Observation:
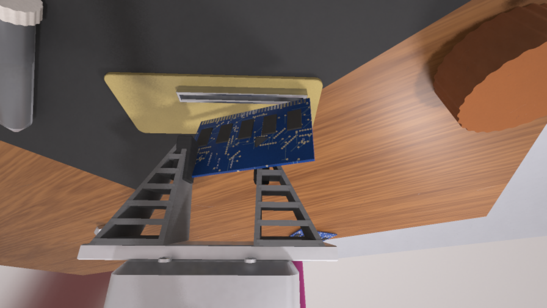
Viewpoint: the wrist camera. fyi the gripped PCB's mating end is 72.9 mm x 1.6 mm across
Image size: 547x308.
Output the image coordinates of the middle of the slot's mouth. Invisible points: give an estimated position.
[242, 99]
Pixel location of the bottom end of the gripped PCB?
[251, 111]
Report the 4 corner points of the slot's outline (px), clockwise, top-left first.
[180, 95], [303, 98], [302, 102], [182, 99]
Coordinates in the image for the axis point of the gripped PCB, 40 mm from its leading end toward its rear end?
[241, 161]
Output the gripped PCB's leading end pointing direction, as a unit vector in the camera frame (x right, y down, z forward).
[0.06, -0.77, 0.64]
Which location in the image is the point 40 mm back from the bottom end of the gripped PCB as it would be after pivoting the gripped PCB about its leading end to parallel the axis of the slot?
[246, 163]
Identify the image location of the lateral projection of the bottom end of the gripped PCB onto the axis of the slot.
[242, 102]
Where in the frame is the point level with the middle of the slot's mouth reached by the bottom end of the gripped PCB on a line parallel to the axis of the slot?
[252, 107]
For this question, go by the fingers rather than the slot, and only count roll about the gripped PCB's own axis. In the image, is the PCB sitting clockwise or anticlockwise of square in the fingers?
anticlockwise
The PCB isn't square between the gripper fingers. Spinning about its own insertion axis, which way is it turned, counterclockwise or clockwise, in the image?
counterclockwise
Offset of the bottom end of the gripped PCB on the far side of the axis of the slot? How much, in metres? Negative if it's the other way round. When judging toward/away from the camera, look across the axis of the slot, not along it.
0.006
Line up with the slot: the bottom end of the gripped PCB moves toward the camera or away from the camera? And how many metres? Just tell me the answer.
toward, 0.006 m
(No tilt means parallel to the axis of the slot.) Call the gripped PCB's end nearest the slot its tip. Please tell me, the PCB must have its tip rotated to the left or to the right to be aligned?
To the left.
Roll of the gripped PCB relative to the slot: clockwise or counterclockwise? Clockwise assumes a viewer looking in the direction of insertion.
counterclockwise
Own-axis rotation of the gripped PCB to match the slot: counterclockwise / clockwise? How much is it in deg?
clockwise, 19 deg
